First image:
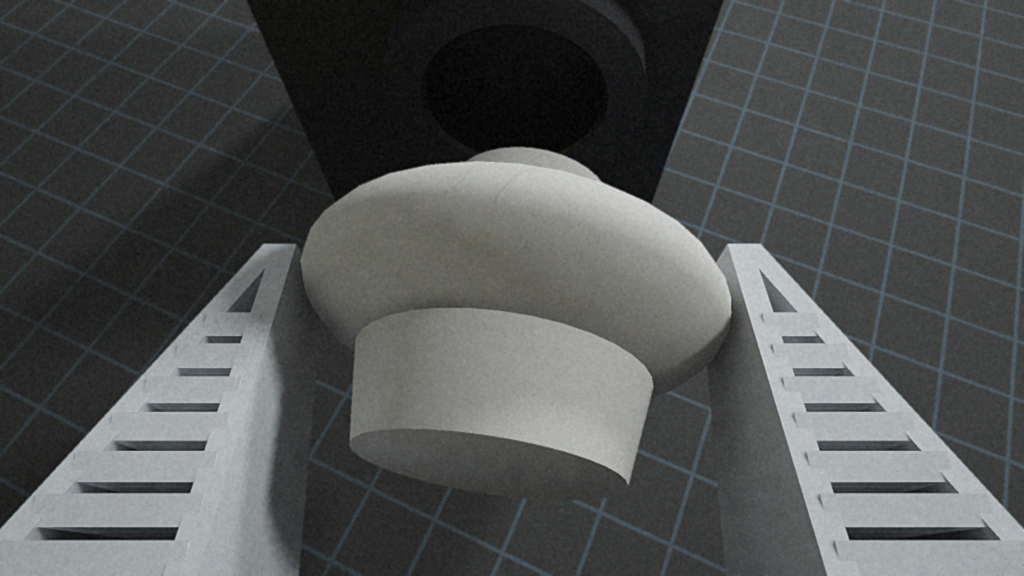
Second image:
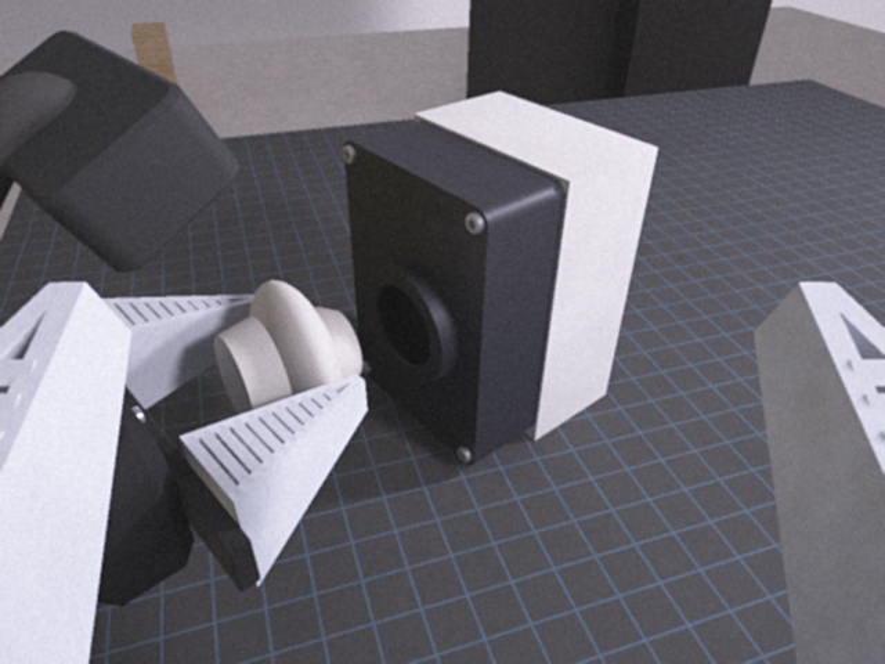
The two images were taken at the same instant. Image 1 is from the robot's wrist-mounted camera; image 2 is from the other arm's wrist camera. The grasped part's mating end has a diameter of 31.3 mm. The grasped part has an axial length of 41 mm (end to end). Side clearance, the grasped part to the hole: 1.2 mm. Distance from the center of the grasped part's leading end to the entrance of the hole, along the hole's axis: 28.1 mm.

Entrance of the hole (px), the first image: (513, 104)
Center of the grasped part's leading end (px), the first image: (528, 202)
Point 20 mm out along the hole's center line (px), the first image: (508, 189)
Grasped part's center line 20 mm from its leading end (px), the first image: (511, 317)
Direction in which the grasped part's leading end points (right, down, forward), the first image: [0.14, -0.87, 0.47]
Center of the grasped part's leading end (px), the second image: (345, 343)
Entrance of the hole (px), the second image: (402, 327)
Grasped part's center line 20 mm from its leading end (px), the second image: (293, 362)
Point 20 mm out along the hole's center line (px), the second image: (359, 346)
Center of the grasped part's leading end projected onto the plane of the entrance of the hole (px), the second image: (407, 315)
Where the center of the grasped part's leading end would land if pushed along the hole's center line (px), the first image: (535, 73)
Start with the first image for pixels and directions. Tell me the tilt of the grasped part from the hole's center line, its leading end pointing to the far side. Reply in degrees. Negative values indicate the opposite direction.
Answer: 1
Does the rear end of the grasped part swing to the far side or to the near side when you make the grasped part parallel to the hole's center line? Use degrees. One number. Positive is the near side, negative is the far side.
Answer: -1
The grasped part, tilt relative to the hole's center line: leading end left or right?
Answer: Right
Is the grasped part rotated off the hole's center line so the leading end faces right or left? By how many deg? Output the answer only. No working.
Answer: 5° right
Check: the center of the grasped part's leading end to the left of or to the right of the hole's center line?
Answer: Right
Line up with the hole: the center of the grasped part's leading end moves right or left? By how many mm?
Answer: 3.5 mm left
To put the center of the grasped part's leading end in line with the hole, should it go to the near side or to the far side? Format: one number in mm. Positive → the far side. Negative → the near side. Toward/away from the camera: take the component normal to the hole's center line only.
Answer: 7.8
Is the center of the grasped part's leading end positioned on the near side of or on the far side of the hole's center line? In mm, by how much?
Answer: 7.8 mm to the near side
